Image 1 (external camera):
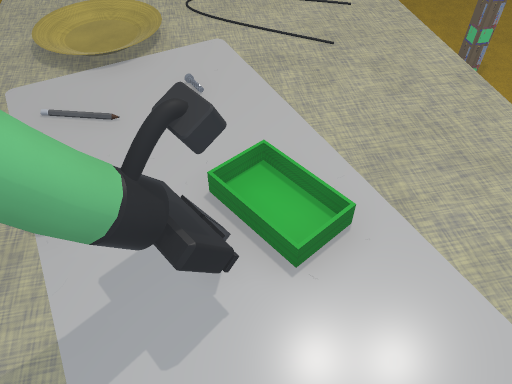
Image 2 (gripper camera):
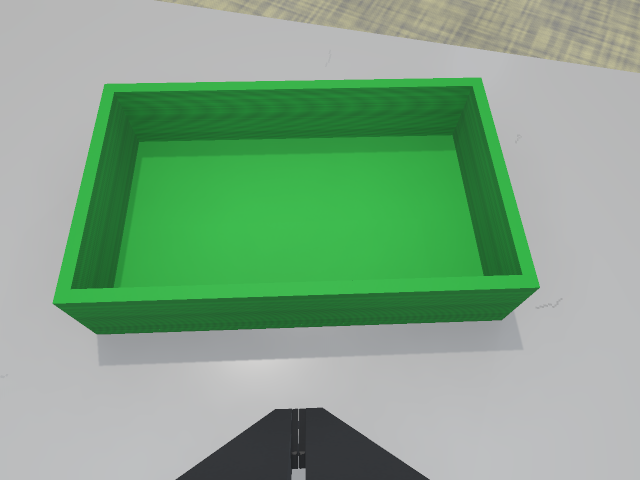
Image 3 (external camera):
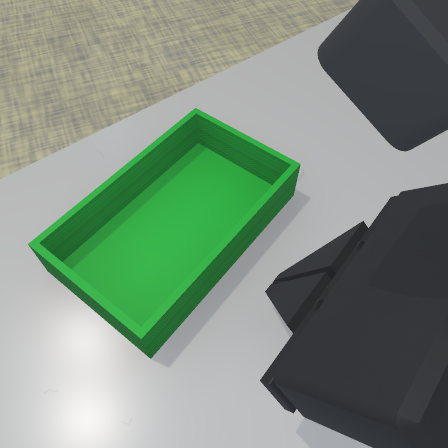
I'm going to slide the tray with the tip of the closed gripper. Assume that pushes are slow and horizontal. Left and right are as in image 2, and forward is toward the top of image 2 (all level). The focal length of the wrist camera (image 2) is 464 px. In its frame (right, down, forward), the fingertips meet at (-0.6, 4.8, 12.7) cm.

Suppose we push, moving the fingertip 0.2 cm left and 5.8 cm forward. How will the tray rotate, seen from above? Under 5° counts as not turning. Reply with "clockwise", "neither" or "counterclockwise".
neither

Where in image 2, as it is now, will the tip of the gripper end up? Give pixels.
(295, 229)

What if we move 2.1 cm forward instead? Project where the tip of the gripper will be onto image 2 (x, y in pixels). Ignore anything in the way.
(301, 339)
